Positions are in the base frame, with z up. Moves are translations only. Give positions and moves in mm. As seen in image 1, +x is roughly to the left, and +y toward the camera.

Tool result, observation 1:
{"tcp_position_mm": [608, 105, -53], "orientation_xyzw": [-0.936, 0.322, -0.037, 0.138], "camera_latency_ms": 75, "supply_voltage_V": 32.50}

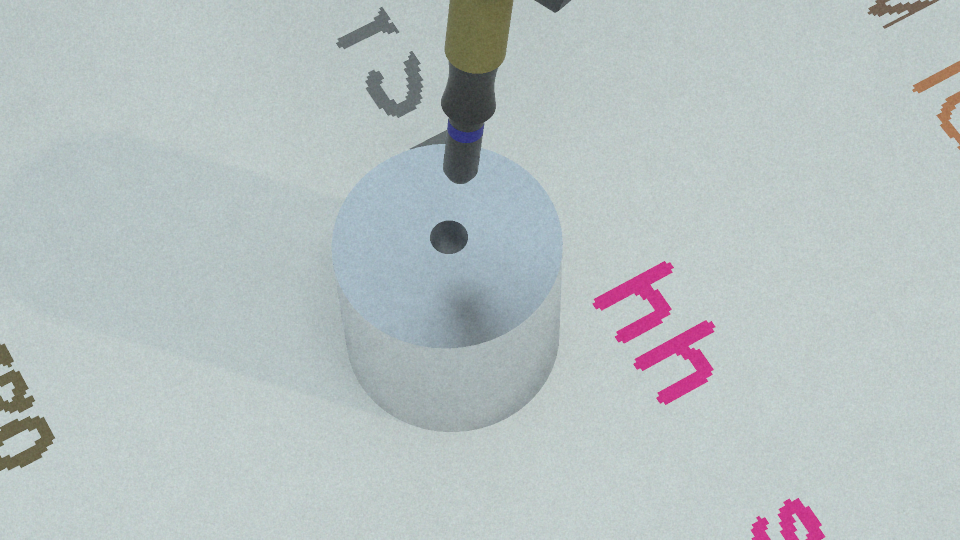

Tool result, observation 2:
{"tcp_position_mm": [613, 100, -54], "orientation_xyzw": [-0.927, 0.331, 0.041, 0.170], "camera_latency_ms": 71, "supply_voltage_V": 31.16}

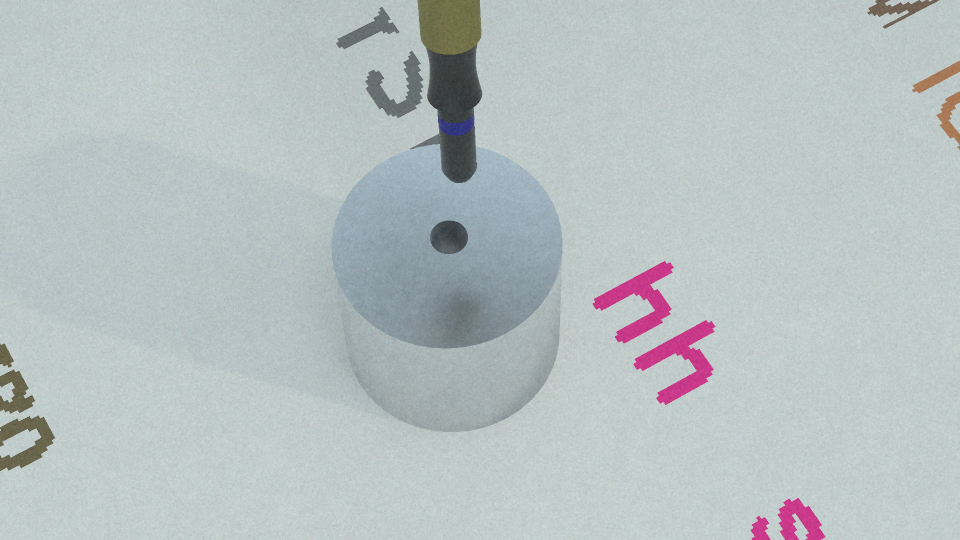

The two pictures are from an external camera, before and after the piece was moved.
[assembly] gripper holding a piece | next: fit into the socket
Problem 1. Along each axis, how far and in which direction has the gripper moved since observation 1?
[5, -5, -1]
